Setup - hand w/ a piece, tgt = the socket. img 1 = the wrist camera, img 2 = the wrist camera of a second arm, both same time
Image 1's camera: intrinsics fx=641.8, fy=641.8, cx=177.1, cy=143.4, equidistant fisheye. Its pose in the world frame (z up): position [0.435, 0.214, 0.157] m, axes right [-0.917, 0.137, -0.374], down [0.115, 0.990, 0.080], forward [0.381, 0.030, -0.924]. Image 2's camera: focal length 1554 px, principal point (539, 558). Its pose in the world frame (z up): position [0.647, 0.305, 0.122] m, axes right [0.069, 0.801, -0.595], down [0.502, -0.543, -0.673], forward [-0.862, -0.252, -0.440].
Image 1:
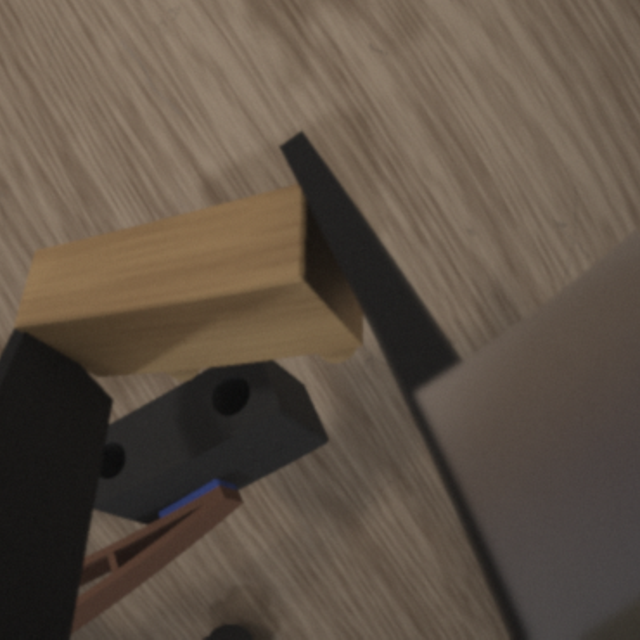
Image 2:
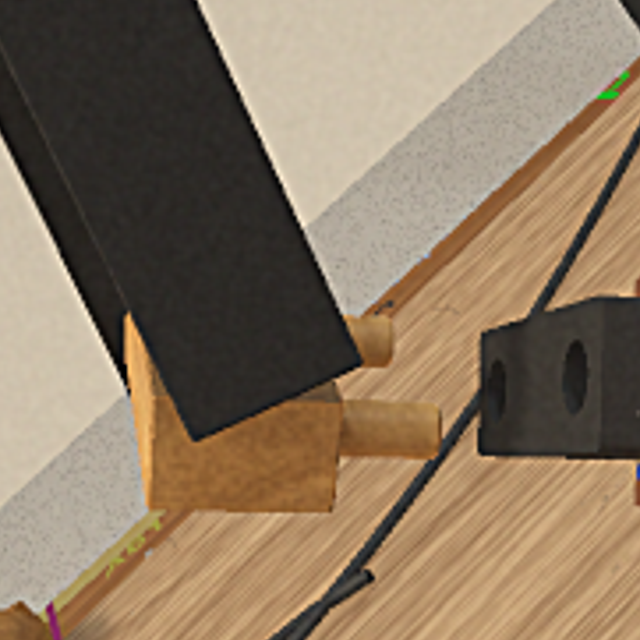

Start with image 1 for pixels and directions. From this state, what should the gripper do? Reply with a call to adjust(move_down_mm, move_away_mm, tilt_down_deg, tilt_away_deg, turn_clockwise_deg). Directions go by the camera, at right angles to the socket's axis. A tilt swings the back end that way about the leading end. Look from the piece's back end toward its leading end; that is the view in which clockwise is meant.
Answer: adjust(19.9, 14.4, 0, 0, -26)
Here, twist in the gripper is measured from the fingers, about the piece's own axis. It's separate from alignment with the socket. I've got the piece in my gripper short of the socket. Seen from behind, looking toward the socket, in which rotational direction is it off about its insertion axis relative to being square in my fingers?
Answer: Clockwise
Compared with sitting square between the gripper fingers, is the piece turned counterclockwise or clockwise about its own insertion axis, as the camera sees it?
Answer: Clockwise
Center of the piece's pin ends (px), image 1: (259, 356)
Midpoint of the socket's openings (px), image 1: (167, 430)
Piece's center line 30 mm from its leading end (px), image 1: (158, 276)
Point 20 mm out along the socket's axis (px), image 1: (101, 396)
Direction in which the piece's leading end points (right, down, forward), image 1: [0.54, 0.59, 0.59]
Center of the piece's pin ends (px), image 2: (411, 384)
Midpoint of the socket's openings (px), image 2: (532, 385)
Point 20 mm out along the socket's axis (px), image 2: (358, 377)
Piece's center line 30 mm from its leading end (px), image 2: (168, 374)
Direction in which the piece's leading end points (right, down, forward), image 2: [0.95, 0.00, 0.31]
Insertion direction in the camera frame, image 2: [0.95, 0.00, 0.31]
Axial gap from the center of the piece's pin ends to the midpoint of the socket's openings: 0.81 cm
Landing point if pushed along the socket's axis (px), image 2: (473, 386)
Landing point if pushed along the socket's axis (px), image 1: (280, 372)
